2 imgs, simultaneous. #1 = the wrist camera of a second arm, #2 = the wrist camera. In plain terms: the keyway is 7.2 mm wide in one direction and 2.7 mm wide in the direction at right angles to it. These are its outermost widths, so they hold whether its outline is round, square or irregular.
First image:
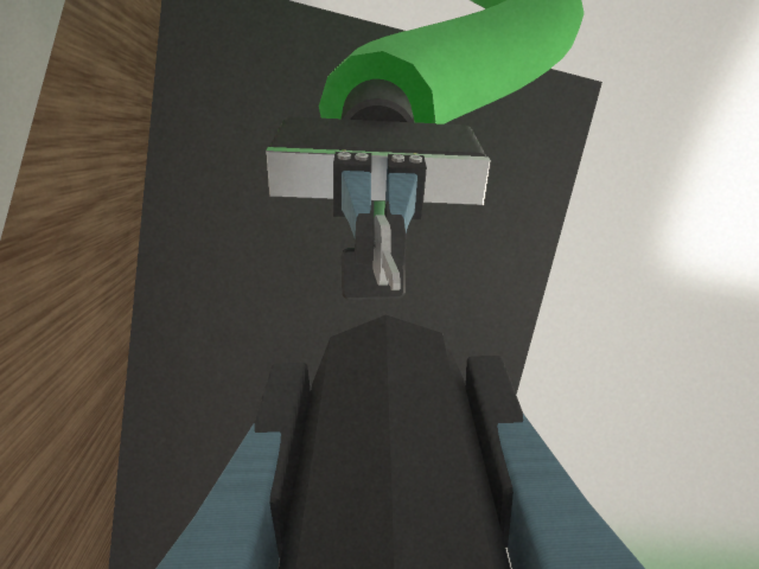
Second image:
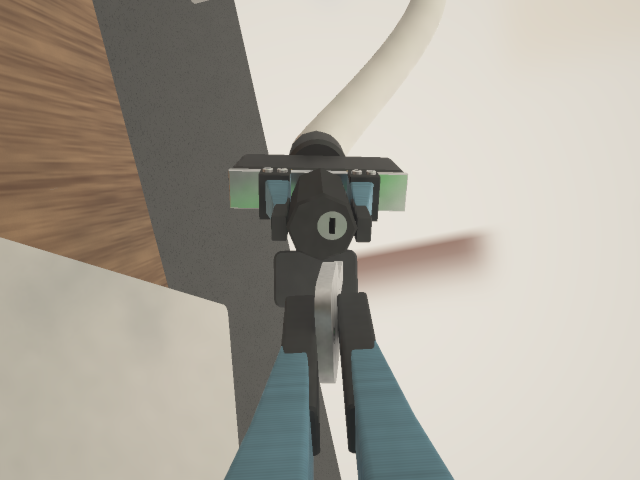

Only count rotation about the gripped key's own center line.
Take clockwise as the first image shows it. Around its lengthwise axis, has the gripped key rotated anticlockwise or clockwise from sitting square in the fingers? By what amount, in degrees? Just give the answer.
0°
